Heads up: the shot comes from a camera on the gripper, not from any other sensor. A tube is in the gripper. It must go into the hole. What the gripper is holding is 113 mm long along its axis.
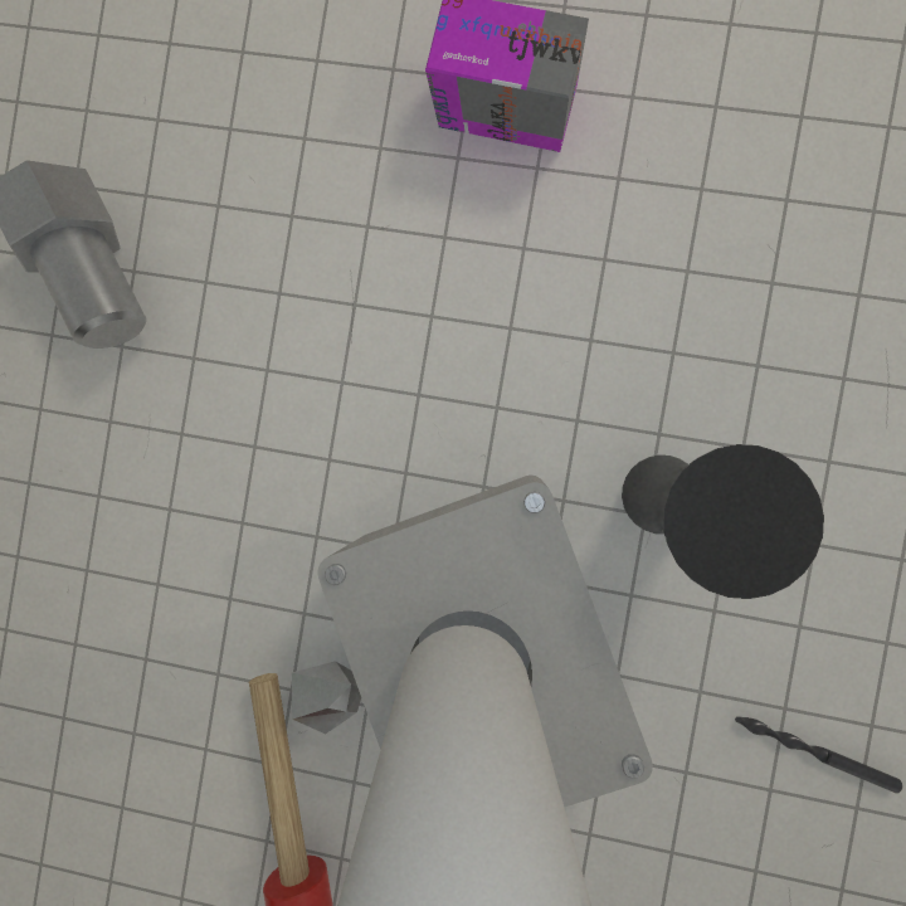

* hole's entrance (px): (469, 673)
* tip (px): (464, 690)
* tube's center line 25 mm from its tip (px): (464, 736)
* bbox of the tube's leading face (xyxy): [399, 625, 529, 755]
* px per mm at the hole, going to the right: 3.5
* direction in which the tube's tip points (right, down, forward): [0.00, 0.00, 1.00]
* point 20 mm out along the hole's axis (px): (463, 704)
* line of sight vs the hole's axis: 21.7 degrees
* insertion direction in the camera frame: [0.08, 0.00, 1.00]
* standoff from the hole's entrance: 9.6 mm
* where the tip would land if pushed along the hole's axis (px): (467, 676)

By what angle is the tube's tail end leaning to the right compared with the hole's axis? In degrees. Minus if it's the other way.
4.7

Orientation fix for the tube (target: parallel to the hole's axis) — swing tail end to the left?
yes

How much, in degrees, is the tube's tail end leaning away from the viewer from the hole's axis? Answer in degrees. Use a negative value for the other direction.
-1.1

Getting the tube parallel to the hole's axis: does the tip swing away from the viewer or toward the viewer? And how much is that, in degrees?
1.1 degrees toward
